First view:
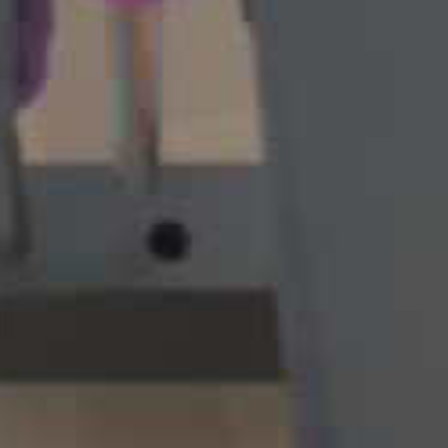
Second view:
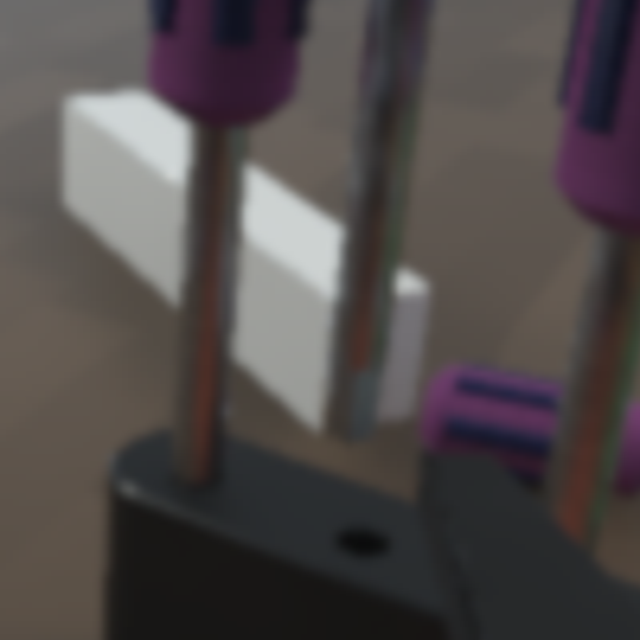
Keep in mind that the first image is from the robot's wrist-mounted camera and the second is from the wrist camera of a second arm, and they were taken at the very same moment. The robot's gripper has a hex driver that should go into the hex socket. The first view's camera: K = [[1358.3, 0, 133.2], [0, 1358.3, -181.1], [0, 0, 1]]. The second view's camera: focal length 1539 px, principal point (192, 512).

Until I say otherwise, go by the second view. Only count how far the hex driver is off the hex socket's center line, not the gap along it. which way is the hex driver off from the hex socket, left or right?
left
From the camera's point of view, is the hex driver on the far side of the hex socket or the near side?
The far side
